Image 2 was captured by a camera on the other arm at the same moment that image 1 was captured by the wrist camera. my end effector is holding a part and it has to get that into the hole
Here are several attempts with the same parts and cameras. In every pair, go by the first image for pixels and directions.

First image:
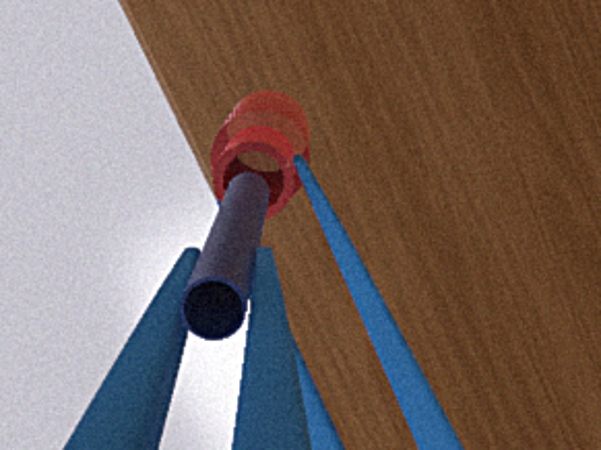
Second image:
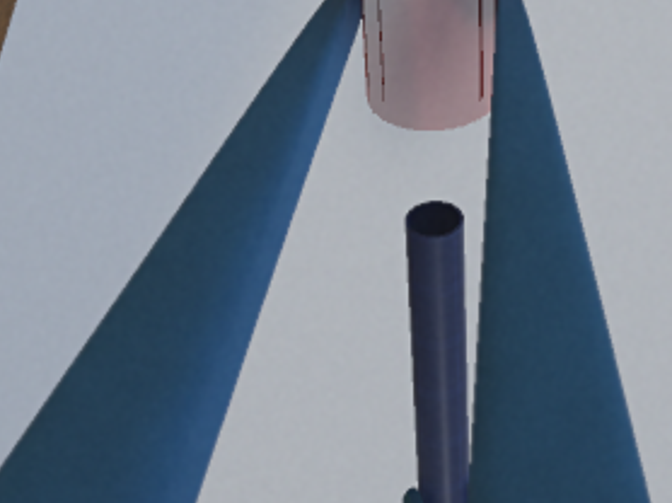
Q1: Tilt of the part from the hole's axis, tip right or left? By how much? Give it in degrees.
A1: 0 degrees
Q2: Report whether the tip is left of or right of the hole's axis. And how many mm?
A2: Right, 0.1 mm
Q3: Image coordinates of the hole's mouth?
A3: (253, 181)

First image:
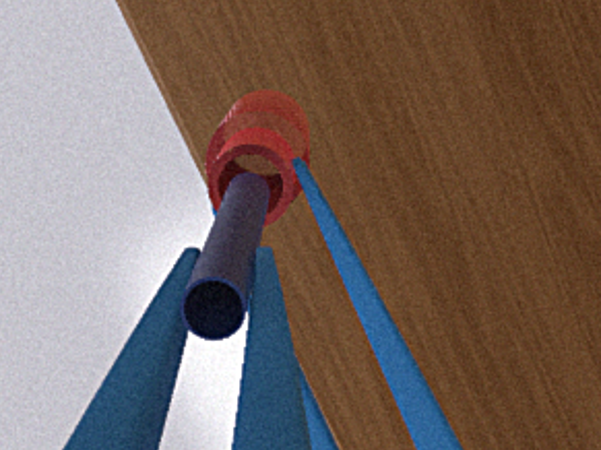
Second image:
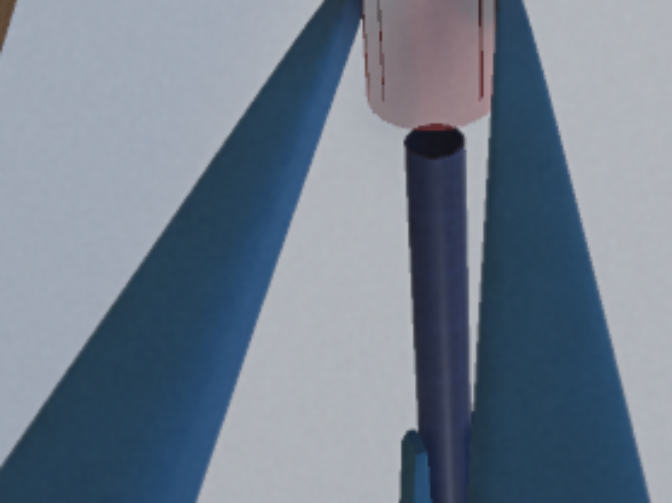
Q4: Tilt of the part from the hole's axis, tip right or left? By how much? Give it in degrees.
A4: 0 degrees
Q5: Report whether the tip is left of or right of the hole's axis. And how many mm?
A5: 0.0 mm
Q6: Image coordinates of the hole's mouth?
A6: (250, 186)

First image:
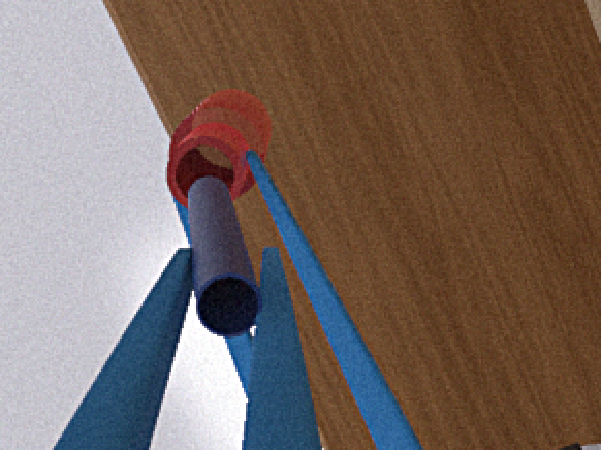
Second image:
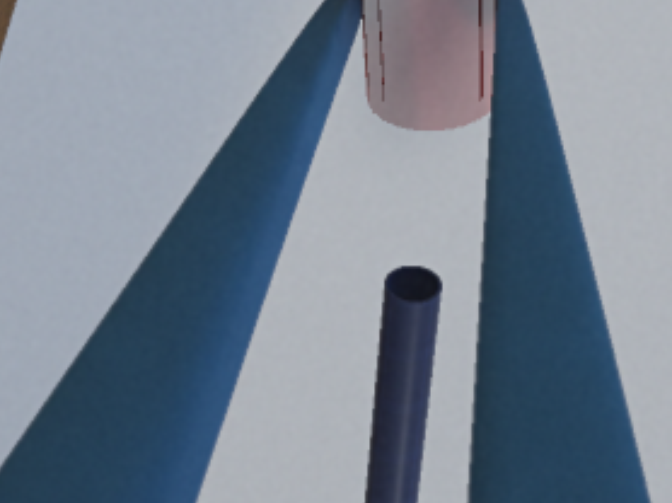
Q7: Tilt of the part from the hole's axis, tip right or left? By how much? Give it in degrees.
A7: Left, 7 degrees
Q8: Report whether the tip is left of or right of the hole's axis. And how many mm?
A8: Right, 4.1 mm
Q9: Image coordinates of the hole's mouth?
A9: (204, 174)

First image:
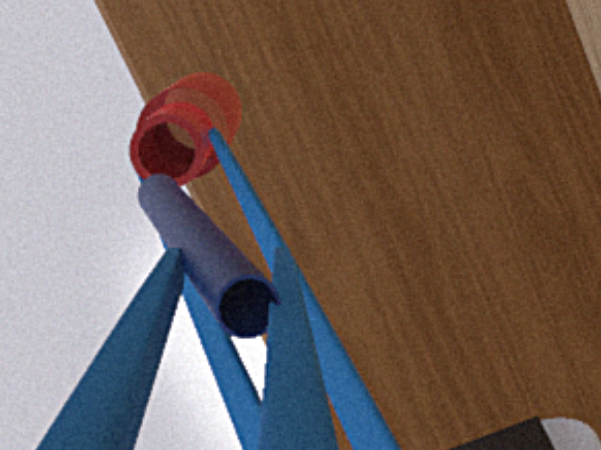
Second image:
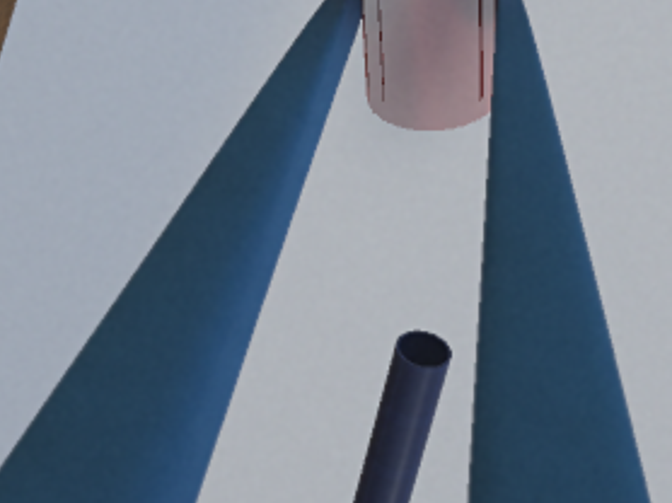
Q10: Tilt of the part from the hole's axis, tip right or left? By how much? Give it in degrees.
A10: Left, 15 degrees
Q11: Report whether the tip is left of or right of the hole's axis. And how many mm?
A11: Right, 4.0 mm
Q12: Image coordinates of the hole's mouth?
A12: (166, 151)

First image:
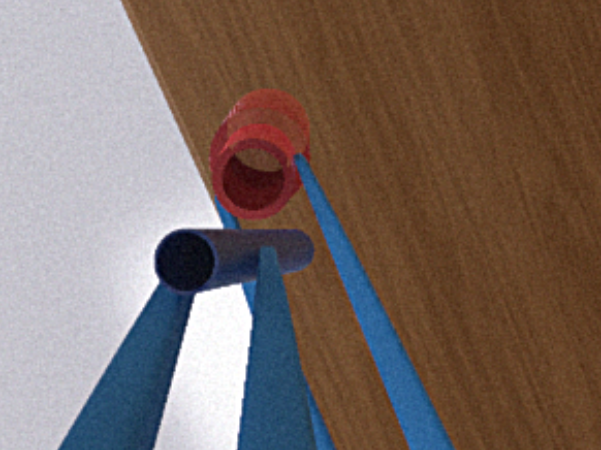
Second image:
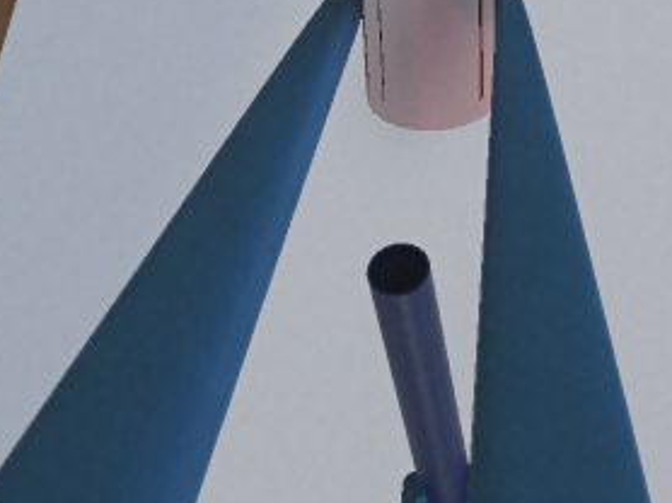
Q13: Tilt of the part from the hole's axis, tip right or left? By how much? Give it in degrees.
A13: Right, 9 degrees
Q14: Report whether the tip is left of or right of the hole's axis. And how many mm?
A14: Right, 9.6 mm
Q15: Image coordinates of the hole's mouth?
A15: (253, 179)
